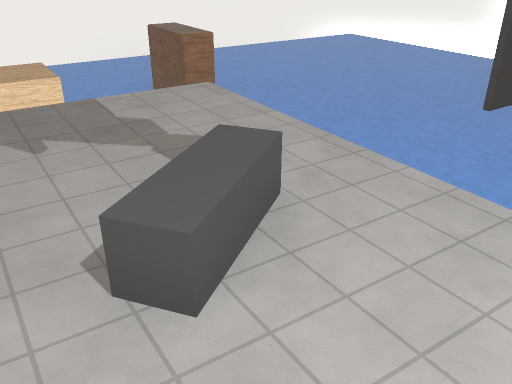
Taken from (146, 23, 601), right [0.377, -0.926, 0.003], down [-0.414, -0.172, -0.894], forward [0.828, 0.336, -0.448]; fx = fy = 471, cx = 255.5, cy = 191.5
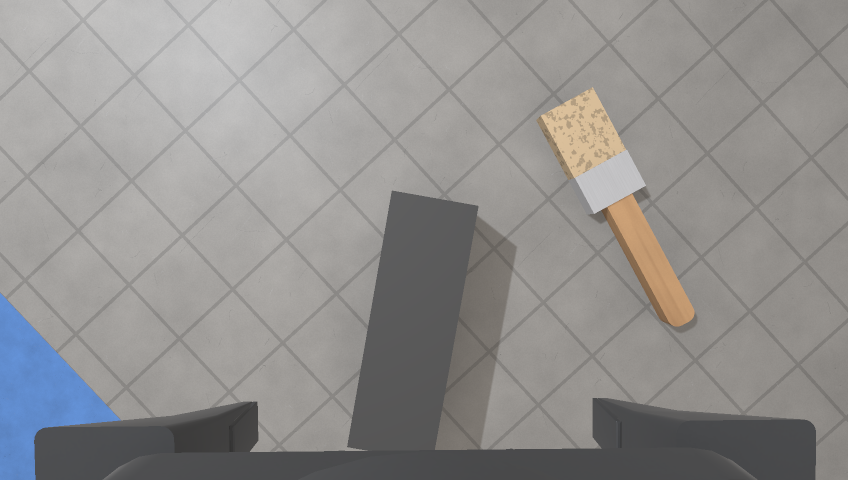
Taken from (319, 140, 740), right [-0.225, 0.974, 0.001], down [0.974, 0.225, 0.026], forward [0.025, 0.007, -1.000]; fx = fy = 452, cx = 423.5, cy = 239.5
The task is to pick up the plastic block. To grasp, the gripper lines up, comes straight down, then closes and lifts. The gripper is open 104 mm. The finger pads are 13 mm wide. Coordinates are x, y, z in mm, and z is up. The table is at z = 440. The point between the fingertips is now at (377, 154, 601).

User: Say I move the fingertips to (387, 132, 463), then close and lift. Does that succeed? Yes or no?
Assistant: Yes
